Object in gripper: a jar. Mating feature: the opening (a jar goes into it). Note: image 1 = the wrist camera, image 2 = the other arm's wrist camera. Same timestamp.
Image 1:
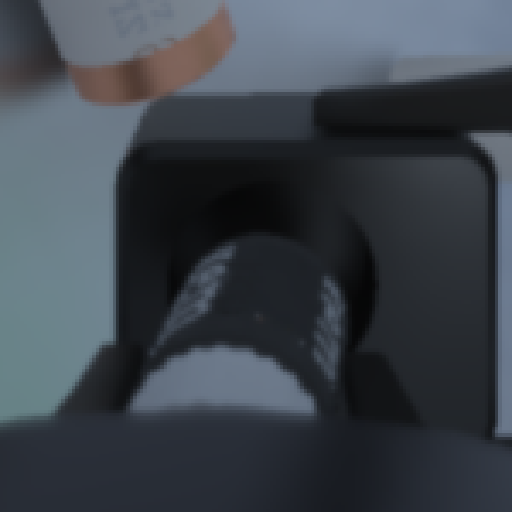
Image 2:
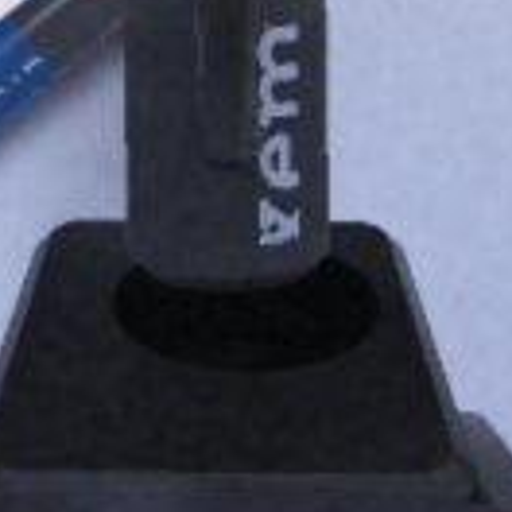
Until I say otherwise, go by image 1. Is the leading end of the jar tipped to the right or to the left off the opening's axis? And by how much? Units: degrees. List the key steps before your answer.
Leading end at (265, 311)
20 mm back along its center line: (246, 377)
If it were straight, that would be at (269, 374)
The difference has a component of 23.8 px to the left
At about 7.97 px/mm, that's 23.8 / 7.97 = 3.0 mm
Its rear end leans asin(3.0 / 20) = 9° that way, so its leading end points to the right
Answer: Right, 9°
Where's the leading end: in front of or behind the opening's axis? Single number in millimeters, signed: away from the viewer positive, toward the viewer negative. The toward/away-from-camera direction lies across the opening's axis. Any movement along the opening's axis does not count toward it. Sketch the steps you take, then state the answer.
Image 1: leading end at (265, 311), opening at (272, 286)
Image 2: leading end at (228, 261), opening at (245, 297)
Let g be the gap along the axis, d the offset away from image 1's camera, and s the offset to the right in image 1
s ≈ -1.3 mm
In image 1 it looks 3.2 mm out along the axis: 0.35 g + 0.94 d + 0.01 s = 3.2
In image 2 it looks 4.0 mm out along the axis: 0.88 g - 0.05 d - 0.47 s = 4.0
Solving: g = 4.0 mm, d = 1.9 mm
Answer: +1.9
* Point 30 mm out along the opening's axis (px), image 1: (281, 380)
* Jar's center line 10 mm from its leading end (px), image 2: (227, 177)
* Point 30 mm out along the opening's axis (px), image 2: (248, 51)
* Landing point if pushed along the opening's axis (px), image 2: (228, 292)
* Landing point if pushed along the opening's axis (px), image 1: (264, 300)
